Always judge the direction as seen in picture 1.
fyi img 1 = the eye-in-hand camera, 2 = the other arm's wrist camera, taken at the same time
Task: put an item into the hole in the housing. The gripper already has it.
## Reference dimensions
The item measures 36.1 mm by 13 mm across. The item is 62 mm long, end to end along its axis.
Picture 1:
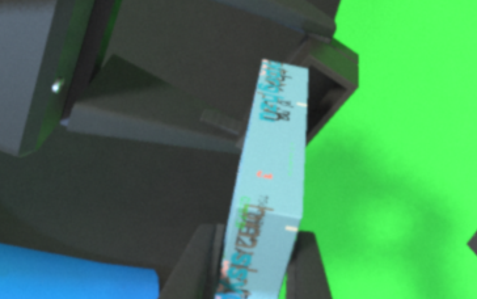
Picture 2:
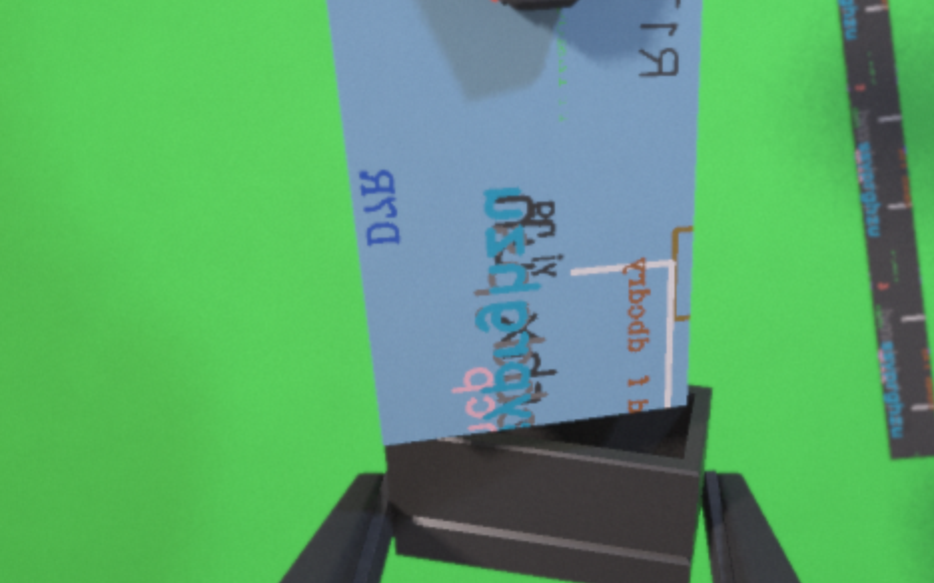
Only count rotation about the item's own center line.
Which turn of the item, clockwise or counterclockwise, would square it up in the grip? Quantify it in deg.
Counterclockwise, 8°
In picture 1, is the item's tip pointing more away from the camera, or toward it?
Away
